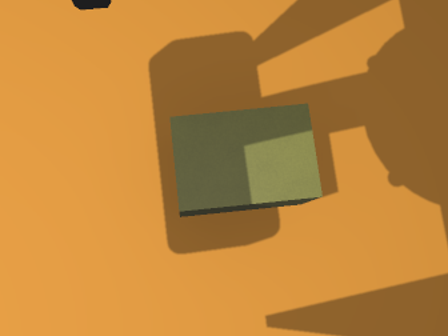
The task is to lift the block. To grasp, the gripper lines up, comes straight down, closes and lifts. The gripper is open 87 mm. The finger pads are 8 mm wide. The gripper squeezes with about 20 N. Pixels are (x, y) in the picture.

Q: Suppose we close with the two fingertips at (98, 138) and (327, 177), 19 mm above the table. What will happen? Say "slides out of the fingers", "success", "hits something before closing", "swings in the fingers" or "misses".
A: success
